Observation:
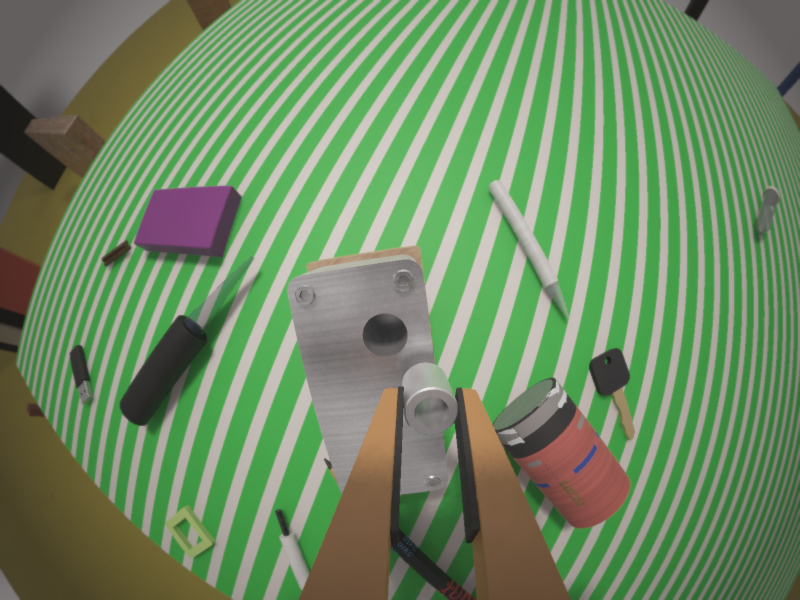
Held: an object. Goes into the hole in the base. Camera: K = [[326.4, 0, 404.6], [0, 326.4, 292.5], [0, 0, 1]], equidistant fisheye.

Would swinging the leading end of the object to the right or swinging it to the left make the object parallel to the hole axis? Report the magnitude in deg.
1 degree right
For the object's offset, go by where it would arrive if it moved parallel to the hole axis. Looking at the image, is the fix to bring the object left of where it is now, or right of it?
The fix is to bring it left.
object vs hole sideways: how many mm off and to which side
10.2 mm, right
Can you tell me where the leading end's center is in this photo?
x=424, y=383
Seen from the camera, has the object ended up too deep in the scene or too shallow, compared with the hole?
Too deep
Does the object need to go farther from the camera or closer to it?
Closer to the camera, by 12.9 mm.
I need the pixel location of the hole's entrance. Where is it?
x=385, y=335
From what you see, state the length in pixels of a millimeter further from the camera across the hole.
3.4
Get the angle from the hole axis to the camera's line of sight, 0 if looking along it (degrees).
17
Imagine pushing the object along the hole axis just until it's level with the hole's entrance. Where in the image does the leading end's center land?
x=423, y=375
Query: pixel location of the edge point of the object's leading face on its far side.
x=425, y=403
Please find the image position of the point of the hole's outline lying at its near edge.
x=383, y=313
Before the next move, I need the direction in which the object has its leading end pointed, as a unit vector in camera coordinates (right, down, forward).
[-0.03, -0.12, 0.99]
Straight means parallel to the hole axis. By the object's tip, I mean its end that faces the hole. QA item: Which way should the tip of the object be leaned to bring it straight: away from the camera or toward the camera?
The tip should be leaned 2° toward the camera.
